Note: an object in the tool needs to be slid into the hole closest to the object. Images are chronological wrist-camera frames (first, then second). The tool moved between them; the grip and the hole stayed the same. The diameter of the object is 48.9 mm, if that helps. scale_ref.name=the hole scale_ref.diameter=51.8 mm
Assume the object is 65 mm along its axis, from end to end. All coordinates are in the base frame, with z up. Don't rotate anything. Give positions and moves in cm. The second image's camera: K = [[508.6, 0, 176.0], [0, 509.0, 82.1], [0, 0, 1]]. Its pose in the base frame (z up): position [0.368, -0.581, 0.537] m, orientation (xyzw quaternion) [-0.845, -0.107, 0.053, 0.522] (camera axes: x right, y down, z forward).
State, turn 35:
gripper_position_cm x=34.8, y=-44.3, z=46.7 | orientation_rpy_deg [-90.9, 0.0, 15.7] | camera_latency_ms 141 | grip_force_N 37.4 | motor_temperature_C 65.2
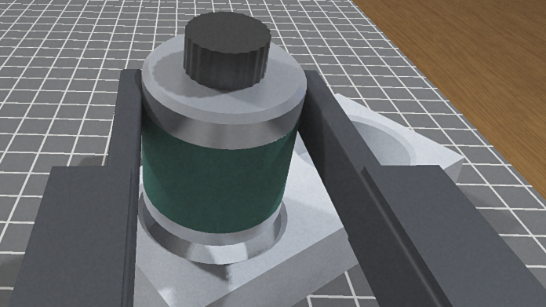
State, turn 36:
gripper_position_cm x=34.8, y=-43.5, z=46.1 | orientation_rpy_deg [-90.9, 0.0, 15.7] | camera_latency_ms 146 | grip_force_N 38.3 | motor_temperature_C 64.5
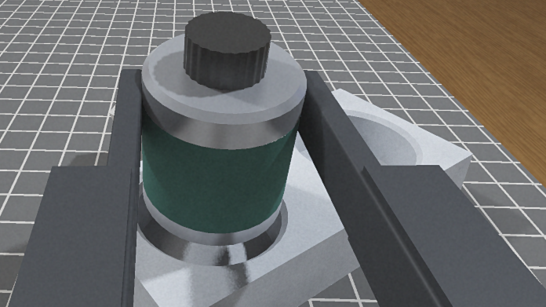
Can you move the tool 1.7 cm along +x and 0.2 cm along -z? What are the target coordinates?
x=36.5, y=-43.5, z=45.9
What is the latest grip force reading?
38.3 N
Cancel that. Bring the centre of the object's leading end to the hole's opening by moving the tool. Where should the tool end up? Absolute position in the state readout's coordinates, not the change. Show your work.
Now at x=34.8, y=-43.5, z=46.1
Move by x=0.0, y=-0.2, z=-0.4
x: 34.8 + 0.0 = 34.8
y: -43.5 - 0.2 = -43.7
z: 46.1 - 0.4 = 45.7
Answer: x=34.8, y=-43.7, z=45.7
